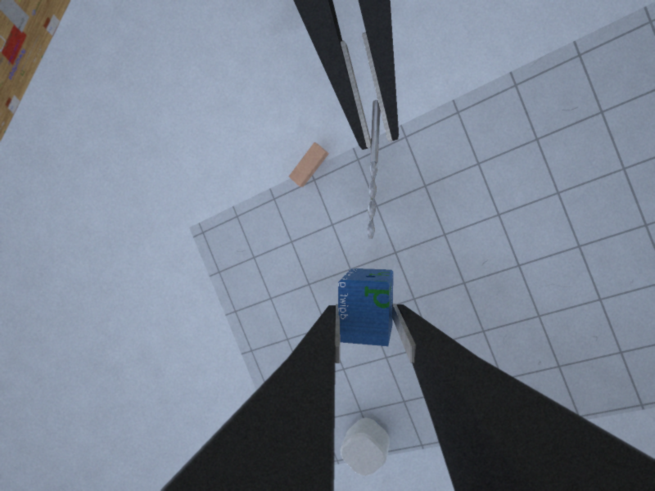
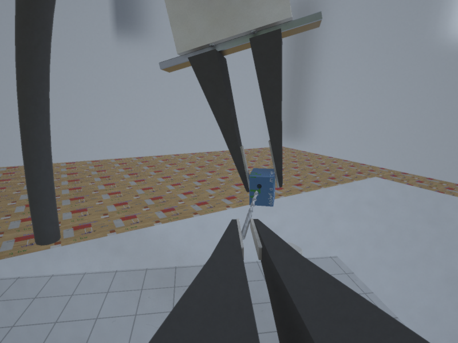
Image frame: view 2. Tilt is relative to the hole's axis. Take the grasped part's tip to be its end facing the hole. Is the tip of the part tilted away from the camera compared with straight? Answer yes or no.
no
